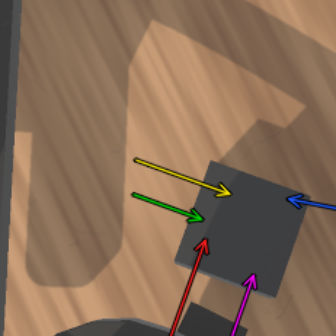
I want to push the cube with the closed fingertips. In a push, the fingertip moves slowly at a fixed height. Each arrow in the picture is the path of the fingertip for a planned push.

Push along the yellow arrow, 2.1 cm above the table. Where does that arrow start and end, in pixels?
From (135, 160) to (229, 193)

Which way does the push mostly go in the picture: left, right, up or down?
right

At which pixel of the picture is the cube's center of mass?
(240, 231)

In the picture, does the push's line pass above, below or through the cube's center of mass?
Above it

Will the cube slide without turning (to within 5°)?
No
